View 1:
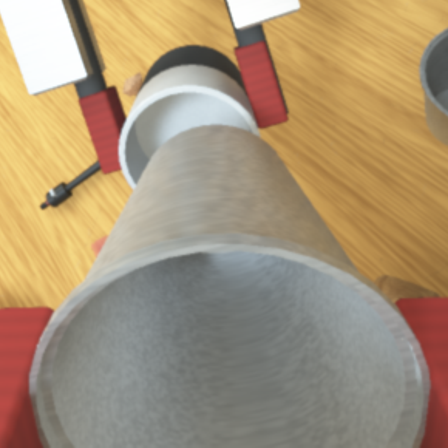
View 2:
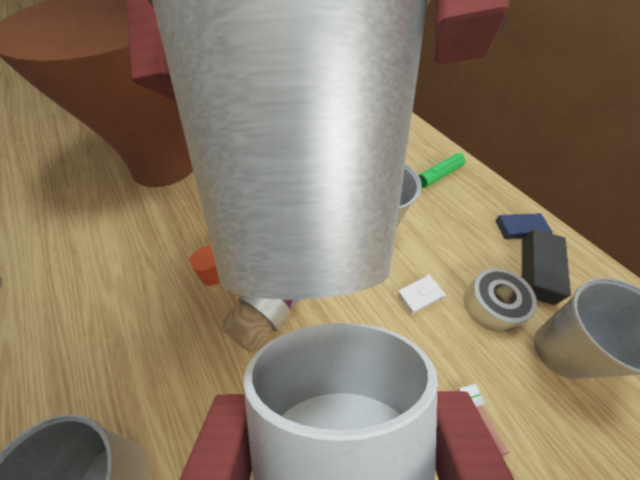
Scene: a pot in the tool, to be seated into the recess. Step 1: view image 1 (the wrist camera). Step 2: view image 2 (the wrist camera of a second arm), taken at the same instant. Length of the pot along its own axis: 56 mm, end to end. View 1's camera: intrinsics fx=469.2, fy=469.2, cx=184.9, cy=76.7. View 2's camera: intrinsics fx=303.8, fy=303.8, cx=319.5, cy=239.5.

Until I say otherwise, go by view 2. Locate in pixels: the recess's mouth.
x=338, y=362
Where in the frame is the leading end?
x=305, y=271
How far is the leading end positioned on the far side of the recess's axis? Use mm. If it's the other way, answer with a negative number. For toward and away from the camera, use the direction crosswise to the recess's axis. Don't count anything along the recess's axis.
2.4
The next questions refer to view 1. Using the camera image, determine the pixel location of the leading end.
x=215, y=192
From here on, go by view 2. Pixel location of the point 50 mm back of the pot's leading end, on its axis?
x=294, y=27
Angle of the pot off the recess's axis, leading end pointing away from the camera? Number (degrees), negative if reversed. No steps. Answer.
-1
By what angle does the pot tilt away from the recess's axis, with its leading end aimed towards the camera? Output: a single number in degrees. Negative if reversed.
1
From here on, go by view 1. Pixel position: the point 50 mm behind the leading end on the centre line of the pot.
x=224, y=374
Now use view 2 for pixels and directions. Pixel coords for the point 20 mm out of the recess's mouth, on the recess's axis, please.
x=335, y=278
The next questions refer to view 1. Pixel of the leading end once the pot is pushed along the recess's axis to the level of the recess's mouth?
x=213, y=154
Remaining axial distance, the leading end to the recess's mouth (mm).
21.2 mm
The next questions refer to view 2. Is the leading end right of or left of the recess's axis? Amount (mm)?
left, 6.4 mm
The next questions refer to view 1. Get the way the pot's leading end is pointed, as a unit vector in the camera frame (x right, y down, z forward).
[0.03, -0.30, 0.95]
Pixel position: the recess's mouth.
x=190, y=154
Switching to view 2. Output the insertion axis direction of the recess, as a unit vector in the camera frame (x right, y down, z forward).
[0.04, 0.98, 0.17]
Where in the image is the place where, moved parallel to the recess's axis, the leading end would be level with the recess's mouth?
x=310, y=358
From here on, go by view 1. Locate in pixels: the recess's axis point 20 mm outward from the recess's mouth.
x=188, y=189
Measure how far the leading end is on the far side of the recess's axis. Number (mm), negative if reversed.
0.0
